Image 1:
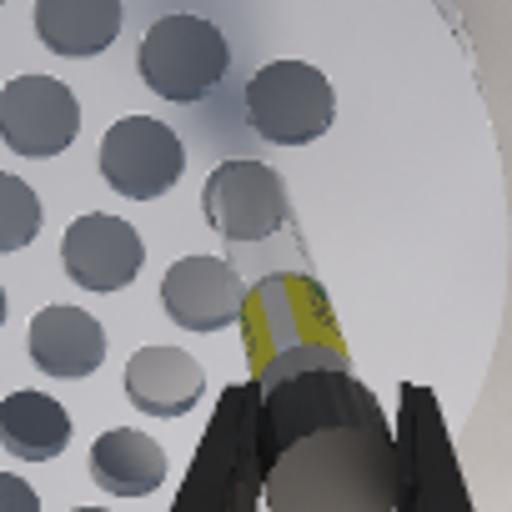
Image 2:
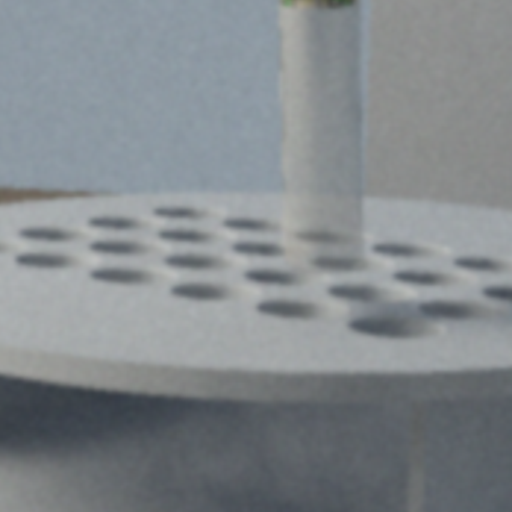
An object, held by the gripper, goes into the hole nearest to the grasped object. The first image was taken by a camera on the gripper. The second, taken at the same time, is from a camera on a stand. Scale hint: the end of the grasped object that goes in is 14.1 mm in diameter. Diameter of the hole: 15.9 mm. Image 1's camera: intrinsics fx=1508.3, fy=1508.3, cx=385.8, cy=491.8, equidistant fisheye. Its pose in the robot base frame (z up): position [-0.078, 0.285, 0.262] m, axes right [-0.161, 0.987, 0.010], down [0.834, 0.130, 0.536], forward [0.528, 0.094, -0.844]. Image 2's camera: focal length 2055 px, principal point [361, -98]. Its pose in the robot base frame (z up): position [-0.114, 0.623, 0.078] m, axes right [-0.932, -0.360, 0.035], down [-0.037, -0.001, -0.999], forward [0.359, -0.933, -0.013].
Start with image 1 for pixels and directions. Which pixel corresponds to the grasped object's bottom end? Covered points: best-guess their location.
[250, 196]
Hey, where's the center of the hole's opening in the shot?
[244, 199]
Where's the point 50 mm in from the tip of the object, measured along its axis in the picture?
[286, 318]
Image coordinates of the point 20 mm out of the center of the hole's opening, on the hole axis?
[235, 241]
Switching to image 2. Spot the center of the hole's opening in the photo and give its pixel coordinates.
[303, 308]
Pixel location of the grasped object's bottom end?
[324, 262]
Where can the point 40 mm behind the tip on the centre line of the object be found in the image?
[320, 46]
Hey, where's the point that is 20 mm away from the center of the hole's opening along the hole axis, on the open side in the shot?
[307, 198]
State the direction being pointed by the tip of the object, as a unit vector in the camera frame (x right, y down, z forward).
[0.01, 0.98, 0.18]
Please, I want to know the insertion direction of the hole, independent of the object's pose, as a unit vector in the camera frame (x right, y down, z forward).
[-0.03, 1.00, 0.01]
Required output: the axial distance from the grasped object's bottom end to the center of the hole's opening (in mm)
9.1 mm
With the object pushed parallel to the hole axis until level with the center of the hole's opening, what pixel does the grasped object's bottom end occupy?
[322, 312]
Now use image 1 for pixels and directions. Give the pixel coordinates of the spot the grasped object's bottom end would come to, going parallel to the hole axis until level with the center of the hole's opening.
[254, 179]
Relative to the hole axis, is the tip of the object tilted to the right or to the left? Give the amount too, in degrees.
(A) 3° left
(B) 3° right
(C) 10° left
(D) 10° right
C
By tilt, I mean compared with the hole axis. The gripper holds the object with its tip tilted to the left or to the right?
The tip is tilted to the left.
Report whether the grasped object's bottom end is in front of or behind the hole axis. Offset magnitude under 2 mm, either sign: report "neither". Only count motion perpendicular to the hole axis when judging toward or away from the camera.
in front
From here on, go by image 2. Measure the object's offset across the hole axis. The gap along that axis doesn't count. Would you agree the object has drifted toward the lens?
Yes
